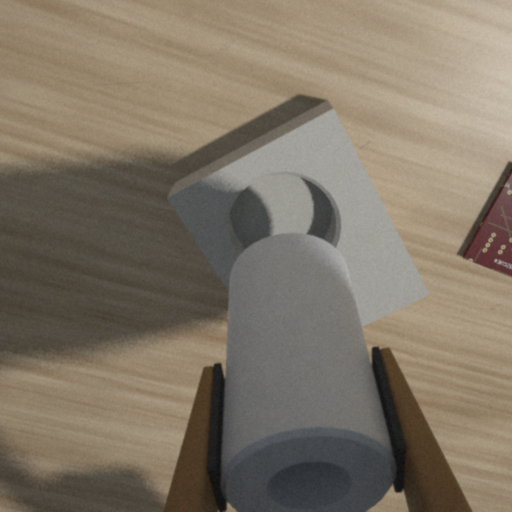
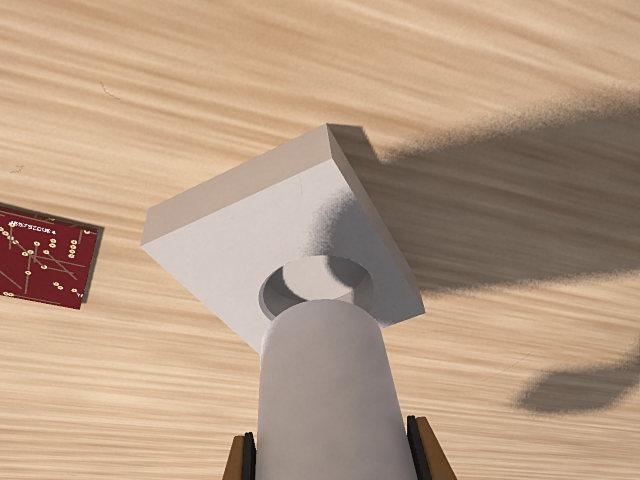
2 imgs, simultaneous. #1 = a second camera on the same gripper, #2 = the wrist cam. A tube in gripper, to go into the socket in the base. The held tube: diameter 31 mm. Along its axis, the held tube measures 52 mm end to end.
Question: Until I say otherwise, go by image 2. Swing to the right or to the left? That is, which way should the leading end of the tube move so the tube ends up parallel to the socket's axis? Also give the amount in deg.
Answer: 0 deg
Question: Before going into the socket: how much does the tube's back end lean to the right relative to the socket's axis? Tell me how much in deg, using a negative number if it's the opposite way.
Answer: 0
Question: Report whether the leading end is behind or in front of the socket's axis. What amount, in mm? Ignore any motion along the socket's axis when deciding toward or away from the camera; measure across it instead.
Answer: in front, 5.8 mm
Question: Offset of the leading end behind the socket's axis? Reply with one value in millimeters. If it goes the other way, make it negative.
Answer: -5.8
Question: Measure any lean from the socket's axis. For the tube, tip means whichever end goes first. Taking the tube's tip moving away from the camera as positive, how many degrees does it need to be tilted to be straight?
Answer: -14°
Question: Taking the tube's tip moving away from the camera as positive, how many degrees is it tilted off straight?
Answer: 14°
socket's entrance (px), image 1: [282, 228]
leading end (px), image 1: [289, 280]
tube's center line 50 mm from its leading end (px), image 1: [308, 473]
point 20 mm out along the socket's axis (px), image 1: [284, 258]
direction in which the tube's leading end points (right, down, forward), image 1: [-0.06, -0.51, 0.86]
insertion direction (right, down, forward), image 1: [-0.04, -0.30, 0.95]
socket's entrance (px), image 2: [319, 297]
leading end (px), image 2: [322, 347]
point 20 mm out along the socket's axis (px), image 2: [325, 356]
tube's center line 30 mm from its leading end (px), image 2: [332, 448]
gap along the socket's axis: 21.2 mm
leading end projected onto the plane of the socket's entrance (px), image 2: [315, 284]
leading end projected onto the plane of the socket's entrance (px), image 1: [286, 245]
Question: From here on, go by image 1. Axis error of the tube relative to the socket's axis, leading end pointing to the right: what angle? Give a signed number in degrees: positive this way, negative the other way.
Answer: 0
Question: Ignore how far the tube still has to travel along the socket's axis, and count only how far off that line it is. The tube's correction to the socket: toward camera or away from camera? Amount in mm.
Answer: Toward camera, 5.8 mm.
